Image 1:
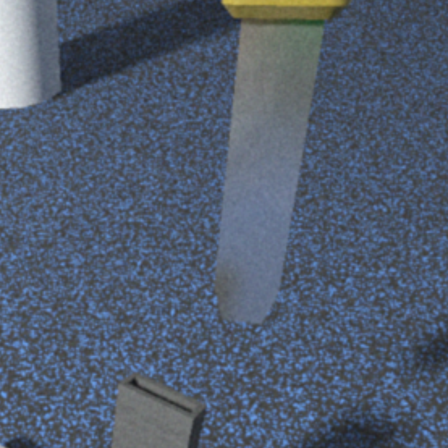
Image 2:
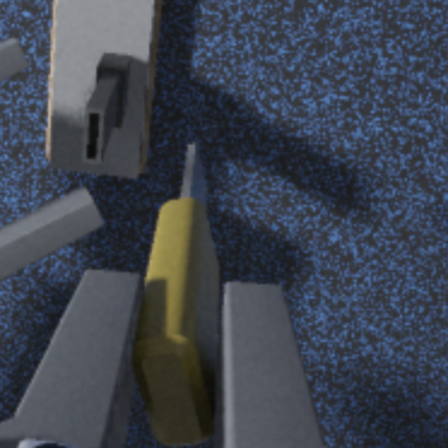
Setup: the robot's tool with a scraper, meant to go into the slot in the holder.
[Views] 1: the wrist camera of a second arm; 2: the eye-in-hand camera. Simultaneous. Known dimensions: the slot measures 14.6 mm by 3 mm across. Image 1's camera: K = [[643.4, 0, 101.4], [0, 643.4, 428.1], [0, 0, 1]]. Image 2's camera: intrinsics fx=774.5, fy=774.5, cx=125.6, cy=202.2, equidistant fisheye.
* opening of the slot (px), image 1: [162, 394]
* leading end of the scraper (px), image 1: [241, 320]
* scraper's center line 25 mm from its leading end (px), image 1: [257, 209]
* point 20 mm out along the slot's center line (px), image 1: [177, 304]
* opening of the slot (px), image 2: [93, 136]
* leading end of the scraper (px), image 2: [198, 158]
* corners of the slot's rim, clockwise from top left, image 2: [89, 112], [99, 113], [96, 160], [86, 158]
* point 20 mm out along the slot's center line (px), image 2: [81, 164]
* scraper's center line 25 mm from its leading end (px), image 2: [195, 188]
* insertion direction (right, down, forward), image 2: [0.11, -0.44, 0.89]
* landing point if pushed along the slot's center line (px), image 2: [198, 153]
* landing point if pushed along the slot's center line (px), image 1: [238, 333]
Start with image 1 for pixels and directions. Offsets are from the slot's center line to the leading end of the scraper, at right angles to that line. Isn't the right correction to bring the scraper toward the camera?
Yes
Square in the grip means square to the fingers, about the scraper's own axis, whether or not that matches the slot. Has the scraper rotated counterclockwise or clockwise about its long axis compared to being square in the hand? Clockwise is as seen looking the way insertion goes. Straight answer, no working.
counterclockwise
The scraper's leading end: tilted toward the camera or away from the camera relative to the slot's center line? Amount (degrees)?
toward, 1°
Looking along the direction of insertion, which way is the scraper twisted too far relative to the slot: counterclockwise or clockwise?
counterclockwise
